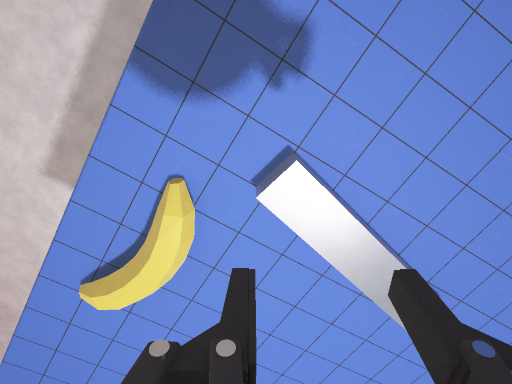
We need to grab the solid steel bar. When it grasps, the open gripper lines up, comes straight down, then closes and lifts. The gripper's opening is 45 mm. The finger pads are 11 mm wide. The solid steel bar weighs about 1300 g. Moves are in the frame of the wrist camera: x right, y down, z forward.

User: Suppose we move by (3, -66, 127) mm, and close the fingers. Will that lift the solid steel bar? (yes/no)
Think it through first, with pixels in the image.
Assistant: Open fingertips: (259, 141) and (321, 142)
Their height above the table: 5 mm
Way in: clear.
Between the pads: nothing. They close 3 mm to the side of it.
Answer: no

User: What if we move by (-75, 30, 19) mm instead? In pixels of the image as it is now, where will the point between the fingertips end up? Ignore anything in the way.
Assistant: (121, 345)

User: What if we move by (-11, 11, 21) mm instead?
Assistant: (284, 295)

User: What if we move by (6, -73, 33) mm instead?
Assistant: (321, 92)

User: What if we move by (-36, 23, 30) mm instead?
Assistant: (223, 316)
